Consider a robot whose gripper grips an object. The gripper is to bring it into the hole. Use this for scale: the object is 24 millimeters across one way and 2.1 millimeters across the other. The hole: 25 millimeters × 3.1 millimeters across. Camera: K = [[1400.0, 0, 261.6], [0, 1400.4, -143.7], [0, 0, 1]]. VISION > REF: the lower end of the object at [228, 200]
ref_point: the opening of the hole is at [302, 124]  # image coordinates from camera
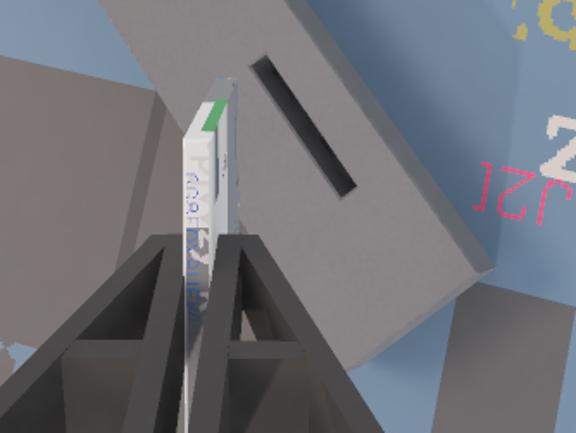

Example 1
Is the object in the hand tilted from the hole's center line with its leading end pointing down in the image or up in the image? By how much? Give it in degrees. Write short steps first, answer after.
Leading end at [228, 200]
30 mm back along its center line: [200, 292]
If it were straight, that would be at [108, 201]
The difference has a component of 90.3 px down in the image
At about 13.48 px/mm, that's 90.3 / 13.48 = 6.7 mm
Its tail end leans asin(6.7 / 30) = 13° that way, so its leading end points up in the image
=> Up, 13 deg

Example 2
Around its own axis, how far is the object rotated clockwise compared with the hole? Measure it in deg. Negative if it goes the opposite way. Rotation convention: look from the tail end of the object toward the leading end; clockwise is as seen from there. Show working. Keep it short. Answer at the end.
Across its leading end, its midline runs from [217, 200] to [238, 200]
Matched to the hole, that would run from [219, 206] to [236, 193]
So it's rolled about 37° clockwise
=> +37

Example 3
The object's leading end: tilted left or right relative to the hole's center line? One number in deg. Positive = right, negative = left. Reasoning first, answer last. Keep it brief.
Leading end at [228, 200]
30 mm back along its center line: [200, 292]
If it were straight, that would be at [108, 201]
The difference has a component of 85.8 px right
At about 12.16 px/mm, that's 85.8 / 12.16 = 7.1 mm
Its tail end leans asin(7.1 / 30) = 14° that way, so its leading end points left
=> -14

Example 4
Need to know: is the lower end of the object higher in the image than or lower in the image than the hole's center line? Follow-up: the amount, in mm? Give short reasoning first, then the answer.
Leading end at [228, 200], hole at [302, 124]
Gap along the axis ≈ 79.6 mm
Pushed straight in, it lands at [391, 197]
Its miss has a component of 73.6 px down in the image
Scale that way ≈ 6.69 px/mm
Offset = 73.6 / 6.69 = 11.0 mm
=> Lower, 11.0 mm

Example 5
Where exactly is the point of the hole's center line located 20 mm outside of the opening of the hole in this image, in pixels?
[265, 118]

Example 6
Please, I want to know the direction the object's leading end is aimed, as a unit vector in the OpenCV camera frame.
[0.05, 0.01, 1.00]

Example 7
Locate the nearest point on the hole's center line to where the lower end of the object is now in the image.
[99, 89]

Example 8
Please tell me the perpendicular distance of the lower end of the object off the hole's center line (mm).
17.7 mm

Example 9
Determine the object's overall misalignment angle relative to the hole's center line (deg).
19 deg
